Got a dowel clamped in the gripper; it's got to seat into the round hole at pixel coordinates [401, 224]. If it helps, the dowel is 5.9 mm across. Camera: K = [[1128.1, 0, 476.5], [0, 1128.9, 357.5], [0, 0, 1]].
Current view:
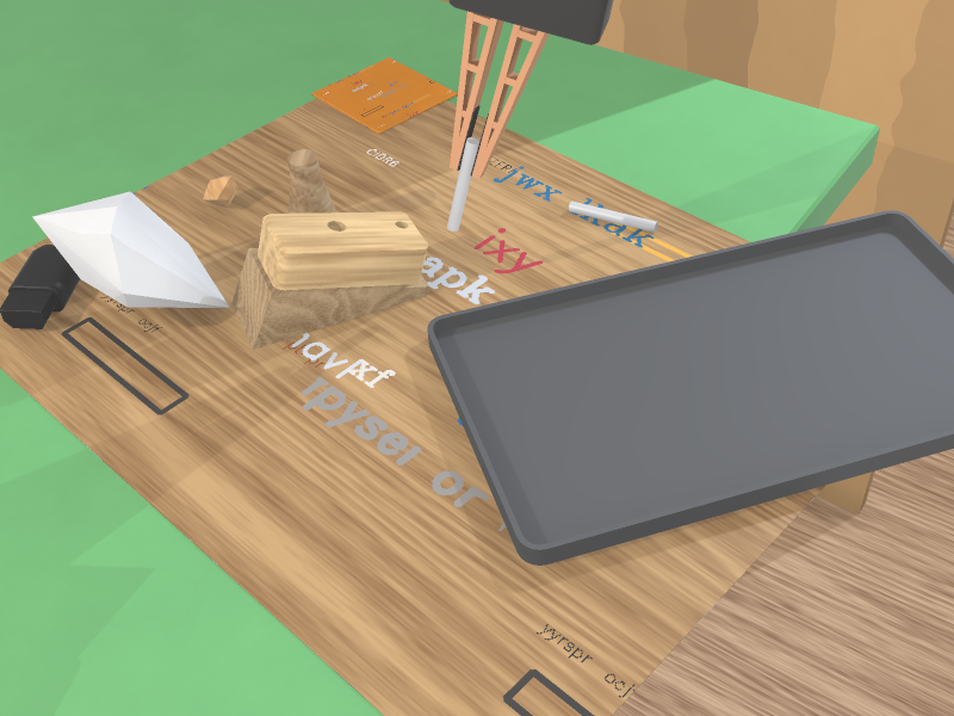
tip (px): [452, 227]
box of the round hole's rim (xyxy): [395, 221, 408, 228]
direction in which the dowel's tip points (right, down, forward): [-0.20, 0.74, 0.64]
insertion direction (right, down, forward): [-0.24, 0.79, 0.57]
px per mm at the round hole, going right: 2.0
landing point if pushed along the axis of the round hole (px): [447, 248]
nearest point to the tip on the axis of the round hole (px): [406, 204]
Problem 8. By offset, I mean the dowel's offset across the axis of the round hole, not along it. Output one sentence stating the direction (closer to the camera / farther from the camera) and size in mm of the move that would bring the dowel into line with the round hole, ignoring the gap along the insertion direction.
Move it 11.6 mm farther from the camera.
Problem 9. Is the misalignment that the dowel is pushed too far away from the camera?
No
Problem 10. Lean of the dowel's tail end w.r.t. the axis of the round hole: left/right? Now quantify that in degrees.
left, 1°
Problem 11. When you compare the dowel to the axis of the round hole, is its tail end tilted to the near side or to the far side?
near side
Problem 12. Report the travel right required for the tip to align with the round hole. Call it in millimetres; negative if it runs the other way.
-24.8
